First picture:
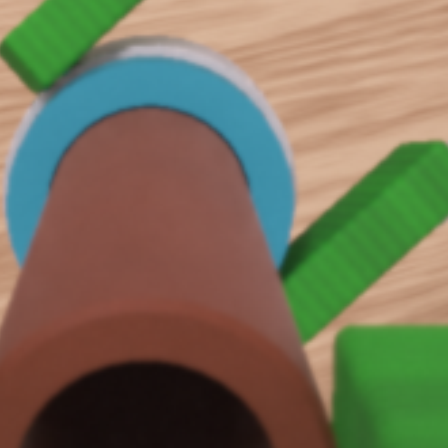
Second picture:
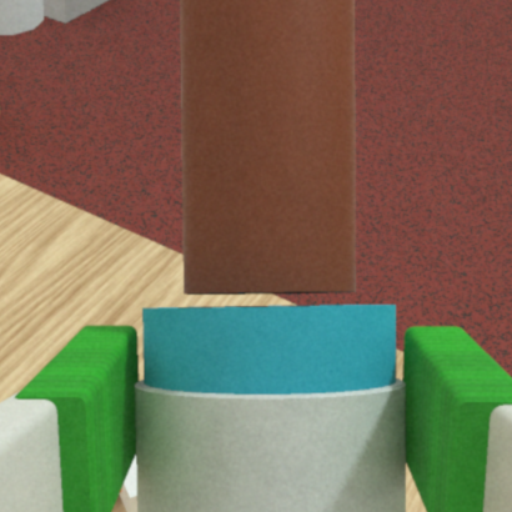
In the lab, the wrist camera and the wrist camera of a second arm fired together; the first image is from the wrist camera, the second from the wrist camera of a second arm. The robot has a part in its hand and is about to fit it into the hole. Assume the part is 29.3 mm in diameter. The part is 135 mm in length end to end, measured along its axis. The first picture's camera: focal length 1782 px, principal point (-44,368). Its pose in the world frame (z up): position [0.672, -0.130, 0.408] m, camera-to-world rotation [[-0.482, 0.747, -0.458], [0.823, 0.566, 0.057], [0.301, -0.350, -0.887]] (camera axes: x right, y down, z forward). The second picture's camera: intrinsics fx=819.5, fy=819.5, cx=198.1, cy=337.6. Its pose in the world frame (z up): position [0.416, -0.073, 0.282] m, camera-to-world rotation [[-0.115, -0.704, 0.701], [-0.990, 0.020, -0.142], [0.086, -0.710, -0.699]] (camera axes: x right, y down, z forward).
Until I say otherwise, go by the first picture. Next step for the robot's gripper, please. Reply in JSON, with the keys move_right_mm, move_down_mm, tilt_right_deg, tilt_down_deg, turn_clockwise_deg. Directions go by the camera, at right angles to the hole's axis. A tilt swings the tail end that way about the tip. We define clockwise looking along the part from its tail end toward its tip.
{"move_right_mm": 0.0, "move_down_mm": 0.3, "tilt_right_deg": 0, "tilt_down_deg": 0, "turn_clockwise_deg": 0}
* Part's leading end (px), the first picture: (148,207)
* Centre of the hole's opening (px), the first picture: (148,207)
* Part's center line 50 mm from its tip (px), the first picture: (147,272)
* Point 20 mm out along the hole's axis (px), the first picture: (148,230)
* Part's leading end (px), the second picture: (268,293)
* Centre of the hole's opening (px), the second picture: (267,306)
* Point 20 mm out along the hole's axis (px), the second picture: (266,189)
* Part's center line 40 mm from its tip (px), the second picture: (267,57)
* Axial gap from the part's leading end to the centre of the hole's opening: 2.2 mm
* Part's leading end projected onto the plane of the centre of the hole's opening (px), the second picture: (269,306)
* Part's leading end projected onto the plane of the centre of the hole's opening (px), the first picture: (148,205)
